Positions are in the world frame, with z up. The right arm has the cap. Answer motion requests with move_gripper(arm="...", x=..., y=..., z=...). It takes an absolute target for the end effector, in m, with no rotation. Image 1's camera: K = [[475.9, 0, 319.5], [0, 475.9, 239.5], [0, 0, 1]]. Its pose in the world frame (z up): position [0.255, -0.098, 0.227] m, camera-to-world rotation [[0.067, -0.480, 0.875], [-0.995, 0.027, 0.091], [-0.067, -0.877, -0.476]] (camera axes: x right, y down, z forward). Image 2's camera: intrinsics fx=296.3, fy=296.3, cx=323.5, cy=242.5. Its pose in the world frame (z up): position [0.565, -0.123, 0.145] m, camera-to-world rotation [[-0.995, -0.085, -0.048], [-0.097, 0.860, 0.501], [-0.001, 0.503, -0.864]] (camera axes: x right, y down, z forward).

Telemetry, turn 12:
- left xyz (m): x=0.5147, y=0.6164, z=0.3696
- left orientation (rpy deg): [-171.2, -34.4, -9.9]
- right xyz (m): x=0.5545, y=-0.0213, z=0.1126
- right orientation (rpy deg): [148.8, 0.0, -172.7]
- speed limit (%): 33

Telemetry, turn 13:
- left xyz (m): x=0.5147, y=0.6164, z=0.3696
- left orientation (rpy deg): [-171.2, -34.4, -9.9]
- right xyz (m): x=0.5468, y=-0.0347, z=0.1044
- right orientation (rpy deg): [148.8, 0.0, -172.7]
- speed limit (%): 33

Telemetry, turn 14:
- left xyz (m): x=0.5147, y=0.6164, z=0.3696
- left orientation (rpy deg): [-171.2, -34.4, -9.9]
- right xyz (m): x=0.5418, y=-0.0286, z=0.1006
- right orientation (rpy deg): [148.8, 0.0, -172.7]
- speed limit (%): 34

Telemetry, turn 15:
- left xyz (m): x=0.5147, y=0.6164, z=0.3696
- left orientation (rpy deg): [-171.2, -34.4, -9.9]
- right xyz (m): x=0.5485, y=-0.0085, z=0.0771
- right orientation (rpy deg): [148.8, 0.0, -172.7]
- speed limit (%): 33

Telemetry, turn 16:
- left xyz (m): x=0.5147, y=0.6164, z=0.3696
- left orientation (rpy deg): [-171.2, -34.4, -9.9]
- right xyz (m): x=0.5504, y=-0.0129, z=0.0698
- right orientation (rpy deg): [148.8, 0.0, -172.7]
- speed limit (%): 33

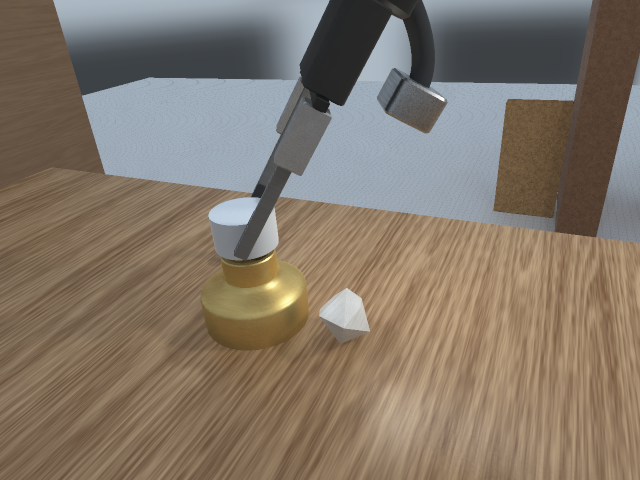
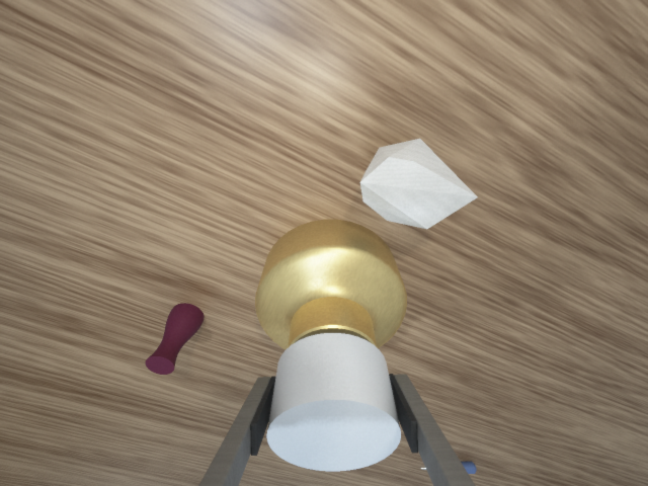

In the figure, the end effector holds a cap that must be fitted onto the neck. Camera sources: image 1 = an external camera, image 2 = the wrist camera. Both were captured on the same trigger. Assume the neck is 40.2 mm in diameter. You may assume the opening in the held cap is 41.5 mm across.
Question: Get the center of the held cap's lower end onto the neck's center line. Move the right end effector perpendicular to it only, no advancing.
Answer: move_gripper(arm="right", x=0.5501, y=-0.0126, z=0.0698)
